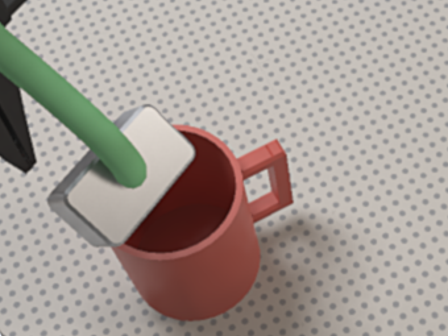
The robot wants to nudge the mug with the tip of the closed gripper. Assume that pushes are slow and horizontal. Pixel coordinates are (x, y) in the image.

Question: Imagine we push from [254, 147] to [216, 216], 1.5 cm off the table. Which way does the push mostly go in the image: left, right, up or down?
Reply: down

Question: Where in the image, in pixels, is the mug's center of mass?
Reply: [193, 227]

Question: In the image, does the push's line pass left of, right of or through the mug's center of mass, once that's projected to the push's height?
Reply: Through it

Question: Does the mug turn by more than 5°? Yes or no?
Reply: No
